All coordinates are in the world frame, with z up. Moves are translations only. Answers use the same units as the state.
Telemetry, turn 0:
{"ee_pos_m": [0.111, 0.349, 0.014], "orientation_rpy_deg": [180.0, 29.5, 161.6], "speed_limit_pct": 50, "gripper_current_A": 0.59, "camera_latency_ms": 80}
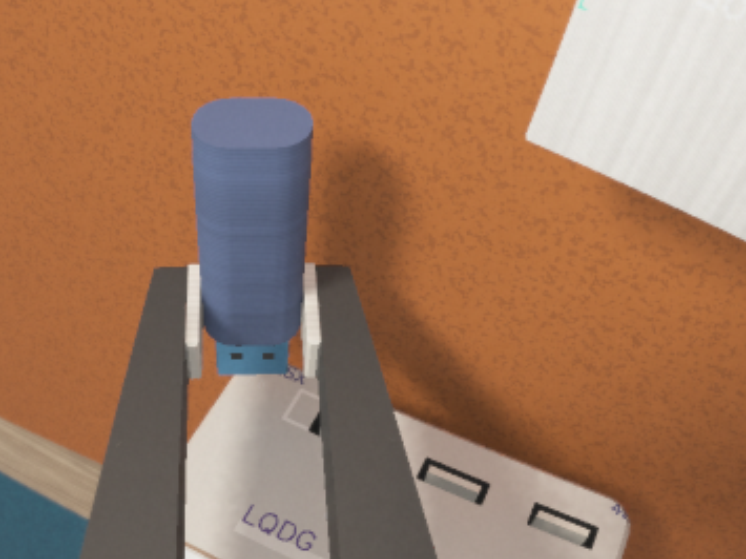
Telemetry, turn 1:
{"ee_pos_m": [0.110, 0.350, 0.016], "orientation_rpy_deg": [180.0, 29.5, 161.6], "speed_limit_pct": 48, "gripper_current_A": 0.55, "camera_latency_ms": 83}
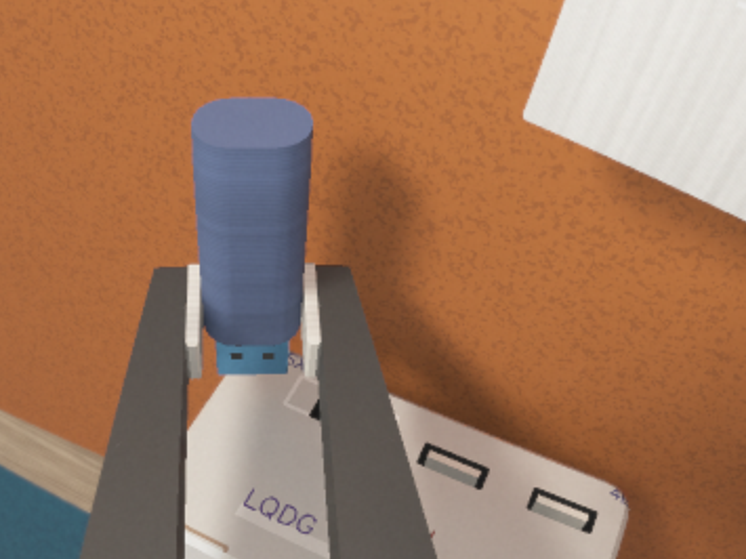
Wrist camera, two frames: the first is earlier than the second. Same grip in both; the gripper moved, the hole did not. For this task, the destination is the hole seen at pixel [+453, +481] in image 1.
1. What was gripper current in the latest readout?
0.55 A
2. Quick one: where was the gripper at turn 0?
[0.111, 0.349, 0.014]
